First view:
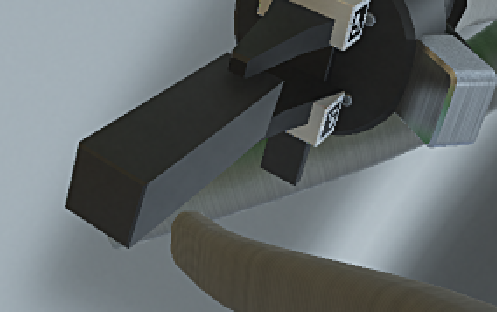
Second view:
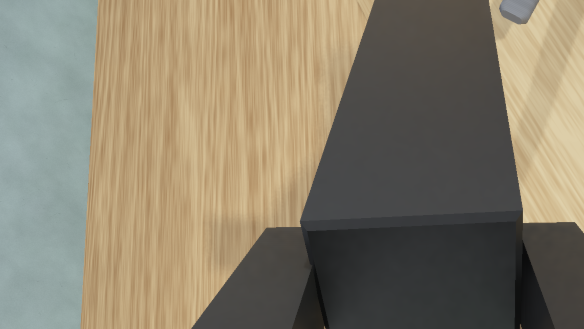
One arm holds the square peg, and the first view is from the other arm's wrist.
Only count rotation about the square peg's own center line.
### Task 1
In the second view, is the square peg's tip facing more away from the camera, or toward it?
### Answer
Away
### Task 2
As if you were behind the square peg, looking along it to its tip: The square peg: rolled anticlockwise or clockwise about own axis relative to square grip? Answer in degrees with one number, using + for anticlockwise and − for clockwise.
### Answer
+4
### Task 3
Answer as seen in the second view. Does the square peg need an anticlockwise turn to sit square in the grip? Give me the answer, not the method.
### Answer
No
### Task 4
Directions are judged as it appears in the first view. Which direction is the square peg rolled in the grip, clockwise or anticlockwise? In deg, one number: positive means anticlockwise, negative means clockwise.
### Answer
-4
